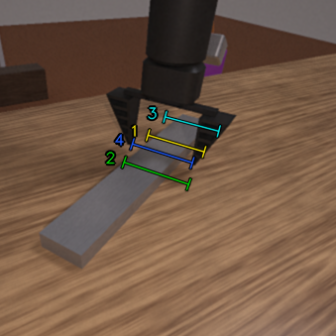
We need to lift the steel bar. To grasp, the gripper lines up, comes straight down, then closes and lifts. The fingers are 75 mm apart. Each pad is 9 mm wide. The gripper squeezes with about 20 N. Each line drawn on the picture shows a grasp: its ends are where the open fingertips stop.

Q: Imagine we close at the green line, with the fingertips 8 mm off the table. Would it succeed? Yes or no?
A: Yes
